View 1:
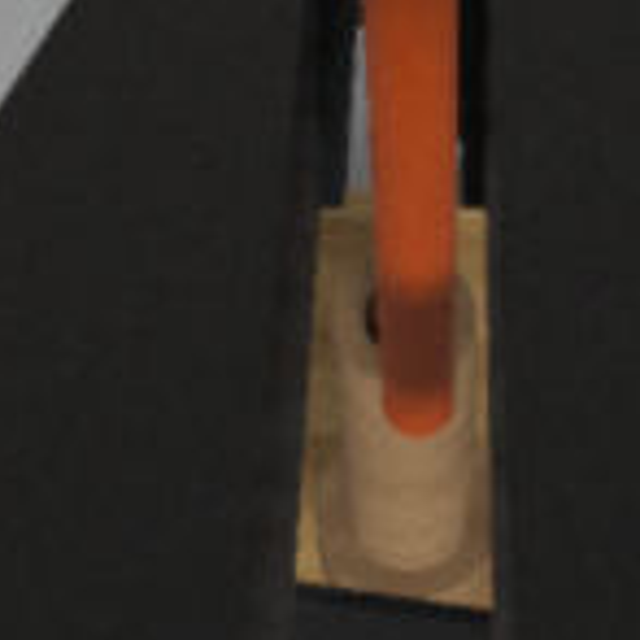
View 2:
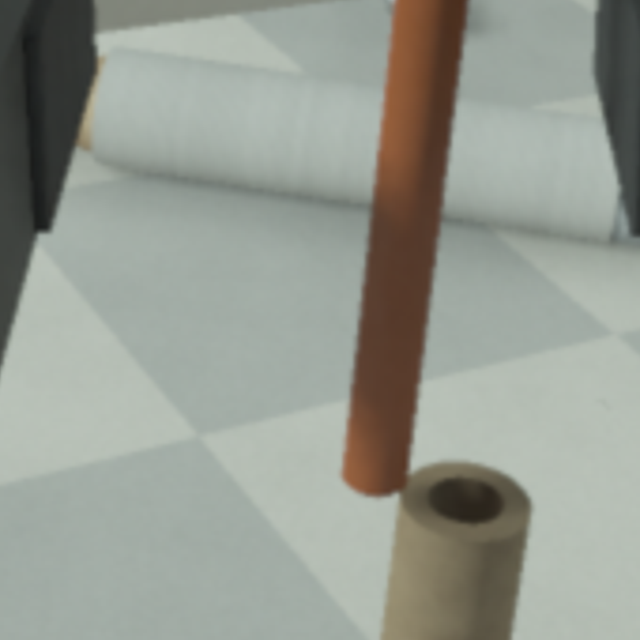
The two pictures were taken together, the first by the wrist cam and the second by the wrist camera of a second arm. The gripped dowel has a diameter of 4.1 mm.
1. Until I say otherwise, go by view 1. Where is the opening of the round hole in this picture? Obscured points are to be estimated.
[405, 316]
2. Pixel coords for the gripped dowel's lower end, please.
[418, 404]
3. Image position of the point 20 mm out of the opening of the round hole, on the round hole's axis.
[401, 167]
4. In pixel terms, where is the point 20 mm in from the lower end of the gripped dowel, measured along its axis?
[415, 261]
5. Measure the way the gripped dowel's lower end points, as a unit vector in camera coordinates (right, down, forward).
[0.00, 0.50, 0.87]
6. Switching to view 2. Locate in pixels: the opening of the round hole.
[465, 500]
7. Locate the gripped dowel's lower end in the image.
[374, 481]
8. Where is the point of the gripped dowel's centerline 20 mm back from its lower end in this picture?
[409, 190]
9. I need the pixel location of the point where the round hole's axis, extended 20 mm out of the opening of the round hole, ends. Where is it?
[507, 217]
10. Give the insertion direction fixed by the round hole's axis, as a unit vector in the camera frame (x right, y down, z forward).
[-0.10, 0.91, 0.40]
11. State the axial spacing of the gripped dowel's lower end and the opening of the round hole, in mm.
2
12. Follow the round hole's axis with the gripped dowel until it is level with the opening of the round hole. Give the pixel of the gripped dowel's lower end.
[370, 508]
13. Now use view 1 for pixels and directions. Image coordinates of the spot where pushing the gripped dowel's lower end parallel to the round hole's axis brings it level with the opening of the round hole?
[418, 417]
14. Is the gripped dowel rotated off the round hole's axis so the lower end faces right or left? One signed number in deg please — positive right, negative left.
0
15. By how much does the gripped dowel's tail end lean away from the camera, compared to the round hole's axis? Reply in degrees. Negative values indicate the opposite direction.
0
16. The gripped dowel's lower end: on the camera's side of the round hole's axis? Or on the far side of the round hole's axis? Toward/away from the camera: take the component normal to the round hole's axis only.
camera's side
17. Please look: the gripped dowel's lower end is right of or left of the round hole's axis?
right
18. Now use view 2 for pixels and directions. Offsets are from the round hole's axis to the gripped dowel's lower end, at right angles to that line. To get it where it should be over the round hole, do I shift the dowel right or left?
right
